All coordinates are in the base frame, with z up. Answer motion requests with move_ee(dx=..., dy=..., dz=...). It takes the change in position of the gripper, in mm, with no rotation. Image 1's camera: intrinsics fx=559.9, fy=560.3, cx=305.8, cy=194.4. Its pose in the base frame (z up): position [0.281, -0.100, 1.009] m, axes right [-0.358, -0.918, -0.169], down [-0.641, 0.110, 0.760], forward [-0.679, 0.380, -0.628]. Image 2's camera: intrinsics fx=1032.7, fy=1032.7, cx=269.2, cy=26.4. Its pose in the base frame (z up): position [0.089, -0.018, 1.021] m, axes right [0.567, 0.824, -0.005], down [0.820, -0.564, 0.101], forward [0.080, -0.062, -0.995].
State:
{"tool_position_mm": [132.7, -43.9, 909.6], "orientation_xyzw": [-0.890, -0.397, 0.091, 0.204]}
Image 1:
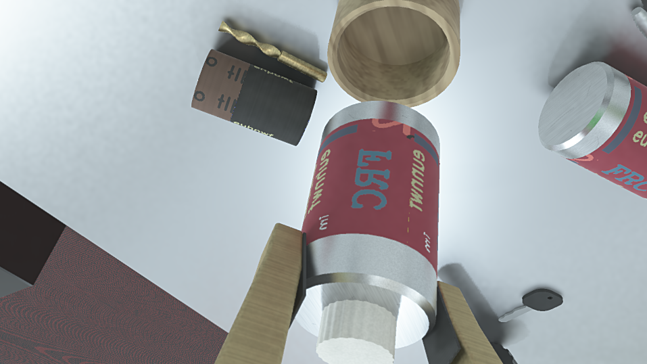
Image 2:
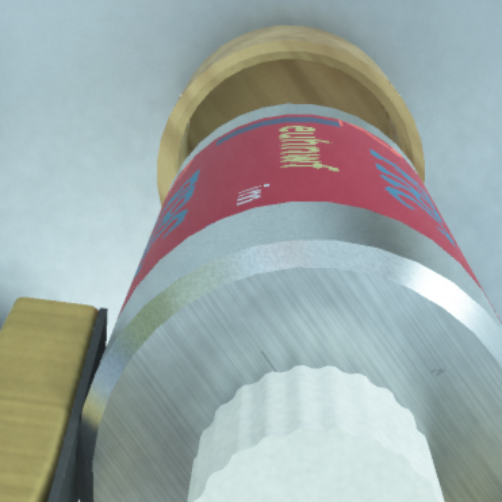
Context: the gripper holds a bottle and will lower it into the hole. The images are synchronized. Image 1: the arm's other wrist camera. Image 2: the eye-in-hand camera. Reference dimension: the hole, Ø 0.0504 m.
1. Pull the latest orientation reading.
[-0.890, -0.397, 0.091, 0.204]
